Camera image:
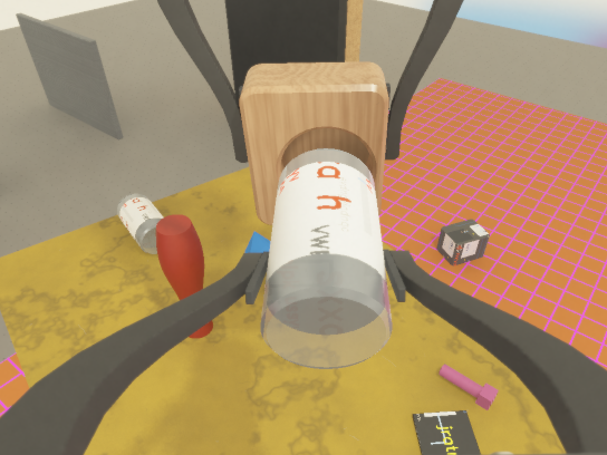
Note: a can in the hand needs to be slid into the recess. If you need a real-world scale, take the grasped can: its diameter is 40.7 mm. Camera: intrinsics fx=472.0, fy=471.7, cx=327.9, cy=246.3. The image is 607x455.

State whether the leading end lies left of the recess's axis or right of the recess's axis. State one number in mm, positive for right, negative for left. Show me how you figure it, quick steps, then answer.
Leading end at [326, 187], recess at [326, 171]
Gap along the axis ≈ 31.1 mm
Pushed straight in, it lands at [326, 148]
Its miss has a component of 0.2 px left
Scale that way ≈ 2.07 px/mm
Offset = 0.2 / 2.07 = 0.1 mm
Answer: -0.1
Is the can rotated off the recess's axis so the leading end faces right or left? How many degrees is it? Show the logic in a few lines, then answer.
Leading end at [326, 187]
50 mm back along its center line: [326, 272]
If it were straight, that would be at [326, 272]
The difference has a component of 0.3 px left
At about 2.87 px/mm, that's 0.3 / 2.87 = 0.1 mm
Its back end leans asin(0.1 / 50) = 0° that way
Answer: 0°
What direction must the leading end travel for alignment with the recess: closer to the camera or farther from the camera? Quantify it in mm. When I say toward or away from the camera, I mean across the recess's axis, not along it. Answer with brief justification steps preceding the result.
Leading end at [326, 187], recess at [326, 171]
Gap along the axis ≈ 31.1 mm
Pushed straight in, it lands at [326, 148]
Its miss has a component of 22.9 px closer to the camera
Scale that way ≈ 1.77 px/mm
Offset = 22.9 / 1.77 = 12.9 mm
Answer: Farther, 12.9 mm
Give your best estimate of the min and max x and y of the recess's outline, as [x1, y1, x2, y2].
[280, 130, 372, 207]
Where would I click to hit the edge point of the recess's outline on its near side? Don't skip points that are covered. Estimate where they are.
[326, 130]
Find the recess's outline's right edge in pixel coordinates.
[372, 171]
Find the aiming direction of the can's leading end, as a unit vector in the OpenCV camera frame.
[0.00, -0.68, 0.73]
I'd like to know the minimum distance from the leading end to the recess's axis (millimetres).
13.0 mm
